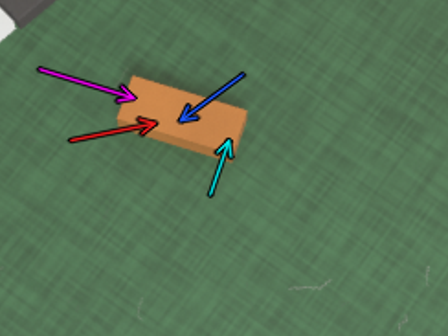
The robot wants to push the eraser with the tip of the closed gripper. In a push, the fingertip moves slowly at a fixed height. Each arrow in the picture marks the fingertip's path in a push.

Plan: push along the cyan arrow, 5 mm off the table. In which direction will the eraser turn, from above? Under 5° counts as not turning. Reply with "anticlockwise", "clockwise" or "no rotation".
anticlockwise
